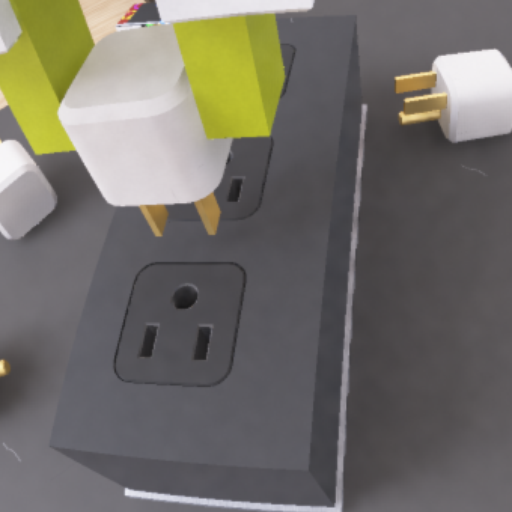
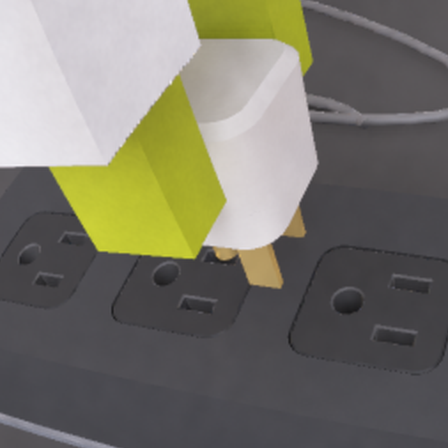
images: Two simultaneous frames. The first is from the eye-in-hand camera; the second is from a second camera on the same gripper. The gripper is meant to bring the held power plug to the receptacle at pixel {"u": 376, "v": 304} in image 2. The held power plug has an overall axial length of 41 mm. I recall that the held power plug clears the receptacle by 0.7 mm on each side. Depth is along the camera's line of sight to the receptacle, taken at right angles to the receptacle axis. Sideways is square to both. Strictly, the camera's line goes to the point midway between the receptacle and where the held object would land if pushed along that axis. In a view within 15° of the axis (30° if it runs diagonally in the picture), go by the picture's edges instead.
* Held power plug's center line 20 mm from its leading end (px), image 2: (228, 178)

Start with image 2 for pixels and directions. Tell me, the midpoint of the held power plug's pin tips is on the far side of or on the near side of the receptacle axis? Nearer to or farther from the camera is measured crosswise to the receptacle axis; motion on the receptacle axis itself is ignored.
Far side

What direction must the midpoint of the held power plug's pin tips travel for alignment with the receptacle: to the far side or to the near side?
Near side
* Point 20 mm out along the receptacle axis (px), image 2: (365, 233)
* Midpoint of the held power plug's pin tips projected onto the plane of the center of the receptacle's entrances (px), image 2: (264, 284)
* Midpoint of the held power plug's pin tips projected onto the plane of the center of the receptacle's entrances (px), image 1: (204, 230)
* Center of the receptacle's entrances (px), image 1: (179, 320)

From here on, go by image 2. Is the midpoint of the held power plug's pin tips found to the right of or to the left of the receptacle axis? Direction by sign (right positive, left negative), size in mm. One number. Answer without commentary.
-20.4

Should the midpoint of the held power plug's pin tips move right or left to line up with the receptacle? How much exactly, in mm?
20.4 mm right
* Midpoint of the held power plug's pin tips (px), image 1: (193, 206)
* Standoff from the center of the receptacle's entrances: 8.7 mm
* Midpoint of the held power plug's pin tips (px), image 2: (254, 255)
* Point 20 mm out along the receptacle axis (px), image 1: (145, 269)
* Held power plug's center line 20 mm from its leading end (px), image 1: (165, 144)
